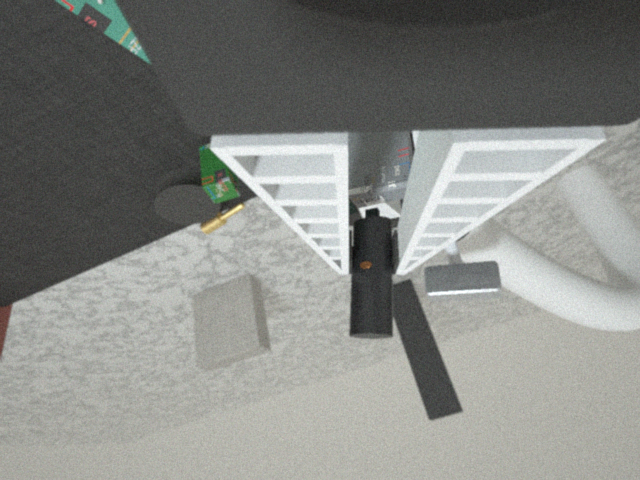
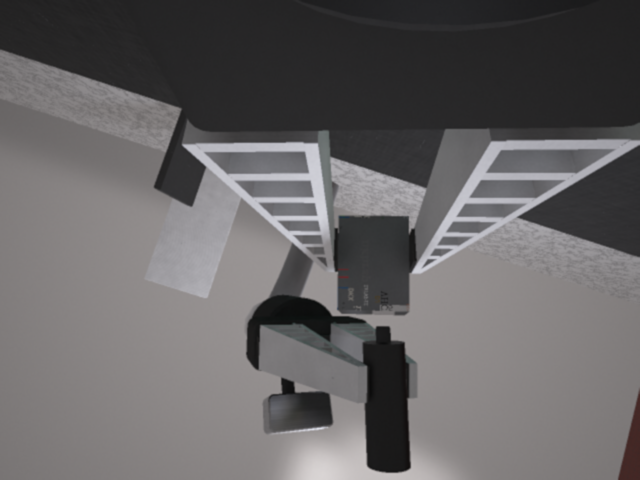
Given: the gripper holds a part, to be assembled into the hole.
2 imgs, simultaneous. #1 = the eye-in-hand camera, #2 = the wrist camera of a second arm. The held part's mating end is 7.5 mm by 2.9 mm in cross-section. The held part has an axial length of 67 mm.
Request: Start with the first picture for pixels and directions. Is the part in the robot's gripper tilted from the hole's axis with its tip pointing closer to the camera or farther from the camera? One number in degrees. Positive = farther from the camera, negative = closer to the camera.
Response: -1

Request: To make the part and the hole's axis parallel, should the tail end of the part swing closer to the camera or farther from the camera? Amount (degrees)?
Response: Closer, 1°

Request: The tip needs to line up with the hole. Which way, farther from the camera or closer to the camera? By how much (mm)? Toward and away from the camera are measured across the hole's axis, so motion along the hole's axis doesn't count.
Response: 0.0 mm

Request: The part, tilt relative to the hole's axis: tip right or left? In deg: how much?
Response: Right, 2°

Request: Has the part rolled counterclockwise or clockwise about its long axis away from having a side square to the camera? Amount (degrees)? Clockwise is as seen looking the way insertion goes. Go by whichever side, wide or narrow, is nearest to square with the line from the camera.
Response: Can't tell exactly from this view: somewhere between 16° counterclockwise and 49° counterclockwise. A closer look or another angle would help.

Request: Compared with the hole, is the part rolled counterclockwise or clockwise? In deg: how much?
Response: Can't tell exactly from this view: probably between 22° clockwise and 11° counterclockwise. A closer look or another angle would help.

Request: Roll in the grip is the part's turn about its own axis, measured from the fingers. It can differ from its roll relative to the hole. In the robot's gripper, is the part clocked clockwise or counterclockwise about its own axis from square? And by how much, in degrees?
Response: Can't tell exactly from this view: somewhere between 8° counterclockwise and 42° counterclockwise. I'd look again from closer, or from another side.

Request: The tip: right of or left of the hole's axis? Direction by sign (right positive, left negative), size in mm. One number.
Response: 0.0
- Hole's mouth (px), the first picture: [372, 199]
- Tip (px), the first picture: [372, 209]
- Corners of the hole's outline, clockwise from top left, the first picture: [363, 199], [378, 195], [380, 199], [366, 202]
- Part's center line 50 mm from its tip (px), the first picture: [371, 300]
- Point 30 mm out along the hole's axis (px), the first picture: [373, 250]
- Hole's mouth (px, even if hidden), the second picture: [382, 313]
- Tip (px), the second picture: [382, 326]
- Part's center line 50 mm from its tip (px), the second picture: [387, 429]
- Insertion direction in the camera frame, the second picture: [0.02, -0.99, 0.11]
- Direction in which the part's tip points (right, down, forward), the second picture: [-0.02, -0.99, 0.12]
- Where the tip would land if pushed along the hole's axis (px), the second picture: [382, 313]
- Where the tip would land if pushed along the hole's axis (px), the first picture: [372, 199]

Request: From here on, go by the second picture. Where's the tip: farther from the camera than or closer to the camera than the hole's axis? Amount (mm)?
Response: 0.0 mm
